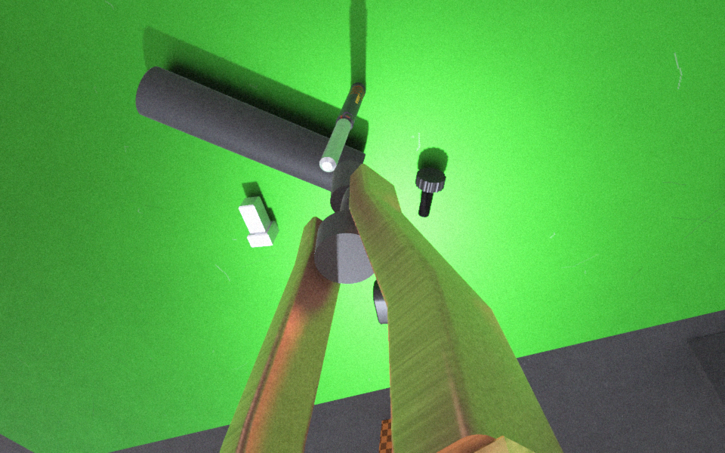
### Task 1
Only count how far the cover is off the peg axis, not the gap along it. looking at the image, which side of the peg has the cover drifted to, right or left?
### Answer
right
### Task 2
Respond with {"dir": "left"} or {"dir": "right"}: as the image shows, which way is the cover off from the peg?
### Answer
{"dir": "right"}
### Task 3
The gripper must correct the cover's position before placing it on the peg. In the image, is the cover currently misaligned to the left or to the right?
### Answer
To the right
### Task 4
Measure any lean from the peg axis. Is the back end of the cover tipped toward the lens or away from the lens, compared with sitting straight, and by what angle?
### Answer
Toward the lens, 5°
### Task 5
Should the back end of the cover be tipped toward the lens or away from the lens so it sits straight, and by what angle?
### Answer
Away from the lens, 5°
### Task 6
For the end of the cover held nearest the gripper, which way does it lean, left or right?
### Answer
right
